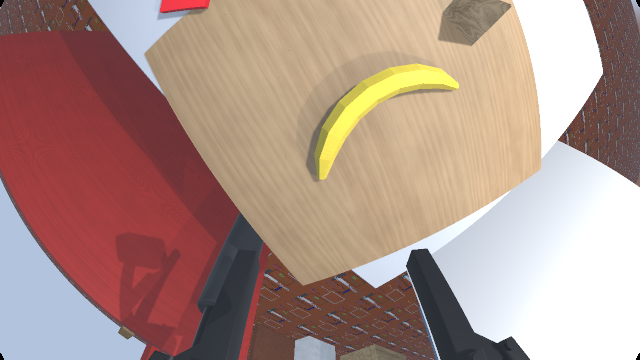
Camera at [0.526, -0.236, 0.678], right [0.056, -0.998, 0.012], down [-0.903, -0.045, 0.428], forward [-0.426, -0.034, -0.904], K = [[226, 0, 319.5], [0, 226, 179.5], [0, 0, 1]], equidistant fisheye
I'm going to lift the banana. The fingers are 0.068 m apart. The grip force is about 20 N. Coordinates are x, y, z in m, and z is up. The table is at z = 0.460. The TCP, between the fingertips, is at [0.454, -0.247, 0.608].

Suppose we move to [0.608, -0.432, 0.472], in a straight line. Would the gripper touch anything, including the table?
Yes

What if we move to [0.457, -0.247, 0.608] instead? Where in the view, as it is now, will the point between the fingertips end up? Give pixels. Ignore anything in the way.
[336, 256]

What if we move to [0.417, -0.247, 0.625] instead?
[329, 332]

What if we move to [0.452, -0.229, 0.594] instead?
[295, 243]

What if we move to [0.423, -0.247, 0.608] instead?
[329, 301]
